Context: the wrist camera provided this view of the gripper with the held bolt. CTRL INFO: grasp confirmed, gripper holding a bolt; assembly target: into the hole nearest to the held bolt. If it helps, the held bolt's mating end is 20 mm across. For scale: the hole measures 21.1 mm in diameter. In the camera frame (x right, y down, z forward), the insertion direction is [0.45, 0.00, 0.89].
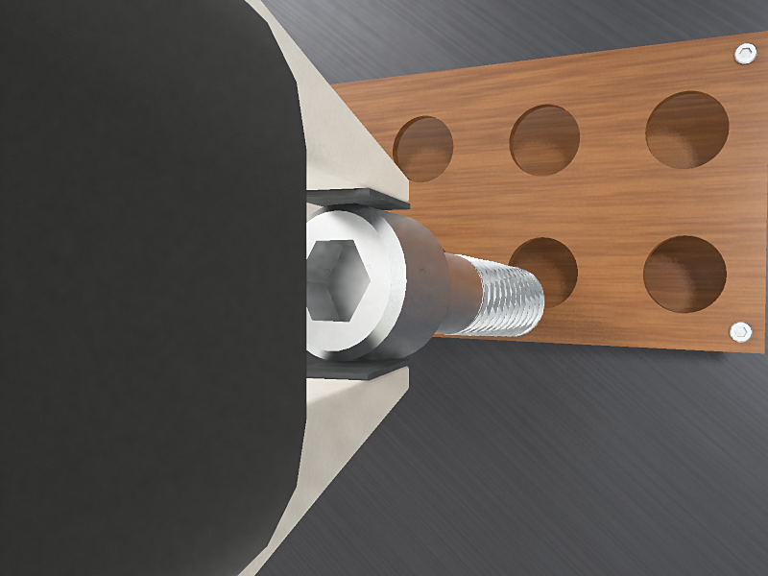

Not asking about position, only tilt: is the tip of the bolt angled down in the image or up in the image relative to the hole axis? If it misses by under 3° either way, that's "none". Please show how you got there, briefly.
Tip at (513, 301)
50 mm back along its center line: (423, 291)
If it were straight, that would be at (447, 306)
The difference has a component of 15.3 px up in the image
At about 4.4 px/mm, that's 15.3 / 4.4 = 3.5 mm
Its back end leans asin(3.5 / 50) = 4° that way, so its tip points down in the image
Final answer: Down

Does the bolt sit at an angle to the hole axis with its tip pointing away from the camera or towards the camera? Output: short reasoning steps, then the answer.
If it were straight, the bolt would be seen about 17° from end-on
It's seen about 24° from end-on
Its back end leans 24 - 17 = 7° away from the camera, so its tip points towards the camera
Final answer: Towards

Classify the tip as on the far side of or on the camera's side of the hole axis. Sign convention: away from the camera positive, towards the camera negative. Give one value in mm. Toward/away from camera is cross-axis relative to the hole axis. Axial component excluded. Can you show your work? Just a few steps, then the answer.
Tip at (513, 301), hole at (541, 273)
Gap along the axis ≈ 10.4 mm
Pushed straight in, it lands at (524, 301)
Its miss has a component of 17.8 px away from the camera
Scale that way ≈ 3.33 px/mm
Offset = 17.8 / 3.33 = 5.3 mm
Final answer: 5.3
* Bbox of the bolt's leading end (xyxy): [485, 270, 543, 333]
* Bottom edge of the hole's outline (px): (542, 308)
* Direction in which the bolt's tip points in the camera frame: [0.56, 0.07, 0.83]
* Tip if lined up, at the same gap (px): (531, 272)
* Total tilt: 8°
